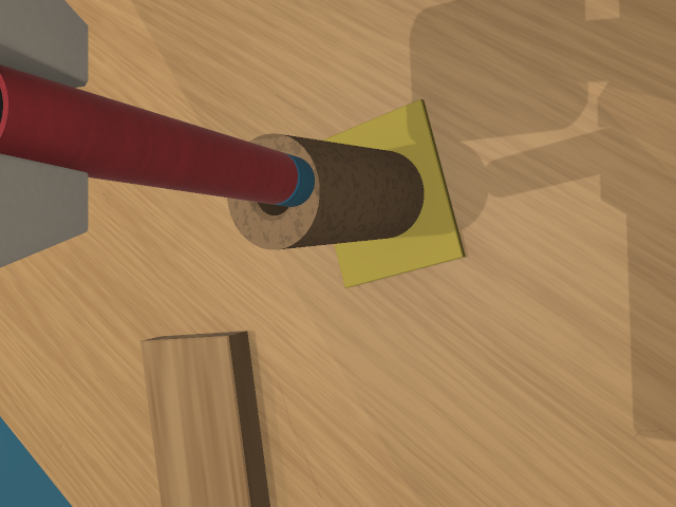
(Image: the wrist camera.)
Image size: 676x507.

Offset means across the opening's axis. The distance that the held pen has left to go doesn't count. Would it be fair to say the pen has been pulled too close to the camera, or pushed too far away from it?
pulled
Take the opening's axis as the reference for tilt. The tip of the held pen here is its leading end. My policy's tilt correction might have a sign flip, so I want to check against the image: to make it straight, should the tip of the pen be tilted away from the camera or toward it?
The tip should be tilted toward the camera.
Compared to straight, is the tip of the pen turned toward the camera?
No
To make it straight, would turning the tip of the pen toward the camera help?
Yes
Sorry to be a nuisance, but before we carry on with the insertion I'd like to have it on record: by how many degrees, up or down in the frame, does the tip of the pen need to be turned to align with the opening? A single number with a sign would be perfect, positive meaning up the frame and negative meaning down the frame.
+4.5°
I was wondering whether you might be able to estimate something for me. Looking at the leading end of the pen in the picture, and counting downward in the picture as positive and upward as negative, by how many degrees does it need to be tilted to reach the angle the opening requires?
-4.5°
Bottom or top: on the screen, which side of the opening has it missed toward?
top
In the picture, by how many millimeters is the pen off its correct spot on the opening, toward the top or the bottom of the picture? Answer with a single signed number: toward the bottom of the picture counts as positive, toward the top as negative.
-2.4 mm
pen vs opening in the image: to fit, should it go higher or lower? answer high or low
low
